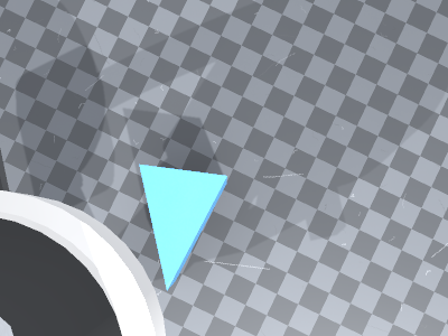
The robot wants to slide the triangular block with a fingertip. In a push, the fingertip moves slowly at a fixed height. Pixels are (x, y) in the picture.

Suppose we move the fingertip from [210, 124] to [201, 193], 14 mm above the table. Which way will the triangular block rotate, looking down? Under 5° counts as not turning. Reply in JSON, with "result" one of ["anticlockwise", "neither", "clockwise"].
{"result": "clockwise"}
